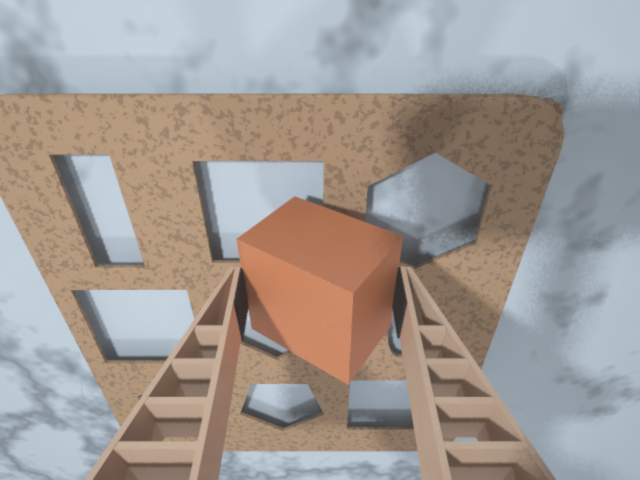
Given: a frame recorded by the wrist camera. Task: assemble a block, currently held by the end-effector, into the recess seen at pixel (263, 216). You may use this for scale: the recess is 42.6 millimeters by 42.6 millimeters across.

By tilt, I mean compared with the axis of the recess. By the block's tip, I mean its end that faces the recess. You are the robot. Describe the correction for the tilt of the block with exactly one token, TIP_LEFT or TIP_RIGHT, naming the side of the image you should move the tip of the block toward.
TIP_LEFT

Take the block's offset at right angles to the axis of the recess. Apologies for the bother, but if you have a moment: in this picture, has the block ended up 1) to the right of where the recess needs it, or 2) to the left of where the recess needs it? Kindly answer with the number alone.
1

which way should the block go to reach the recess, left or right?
left

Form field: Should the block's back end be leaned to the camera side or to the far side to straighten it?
The back end should be leaned 5° to the camera side.

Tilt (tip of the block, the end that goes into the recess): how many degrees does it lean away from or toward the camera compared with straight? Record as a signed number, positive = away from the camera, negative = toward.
-5°

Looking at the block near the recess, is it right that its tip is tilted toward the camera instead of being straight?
Yes

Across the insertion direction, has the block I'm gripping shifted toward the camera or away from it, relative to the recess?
It has shifted away from the camera.
